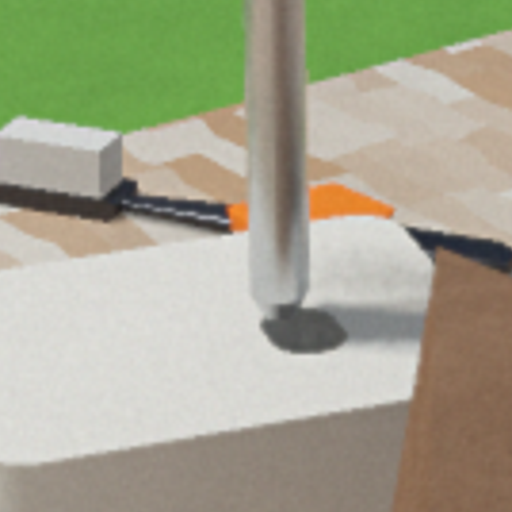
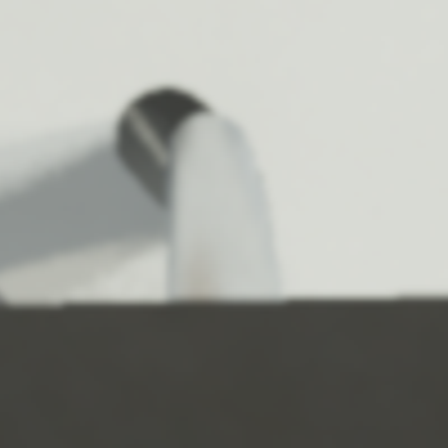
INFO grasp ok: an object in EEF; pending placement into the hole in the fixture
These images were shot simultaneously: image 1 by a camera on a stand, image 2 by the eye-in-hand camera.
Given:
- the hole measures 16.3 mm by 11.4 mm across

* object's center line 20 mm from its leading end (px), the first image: x=277, y=182
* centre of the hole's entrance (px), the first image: x=303, y=330
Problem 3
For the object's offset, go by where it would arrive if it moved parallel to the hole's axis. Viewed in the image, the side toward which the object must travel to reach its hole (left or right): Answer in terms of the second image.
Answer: Left
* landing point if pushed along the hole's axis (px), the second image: x=216, y=155
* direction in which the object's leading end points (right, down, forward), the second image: [0.02, -0.39, 0.92]
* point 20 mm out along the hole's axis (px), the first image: x=300, y=203
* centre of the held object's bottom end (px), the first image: x=280, y=307
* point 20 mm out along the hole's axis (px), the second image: x=186, y=218
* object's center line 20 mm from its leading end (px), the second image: x=222, y=225
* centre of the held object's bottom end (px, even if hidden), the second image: x=217, y=164
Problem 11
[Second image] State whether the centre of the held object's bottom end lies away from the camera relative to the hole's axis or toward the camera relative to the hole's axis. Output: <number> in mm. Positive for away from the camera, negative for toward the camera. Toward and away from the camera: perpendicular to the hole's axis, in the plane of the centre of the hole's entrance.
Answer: 0.6
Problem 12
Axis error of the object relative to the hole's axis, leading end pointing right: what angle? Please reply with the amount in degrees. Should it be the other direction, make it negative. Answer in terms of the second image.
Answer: 1
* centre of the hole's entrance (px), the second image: x=182, y=153
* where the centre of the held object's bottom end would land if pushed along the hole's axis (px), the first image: x=280, y=326
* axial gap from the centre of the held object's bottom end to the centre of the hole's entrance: 2.9 mm
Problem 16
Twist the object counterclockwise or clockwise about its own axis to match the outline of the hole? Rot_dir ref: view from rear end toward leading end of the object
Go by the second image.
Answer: counterclockwise
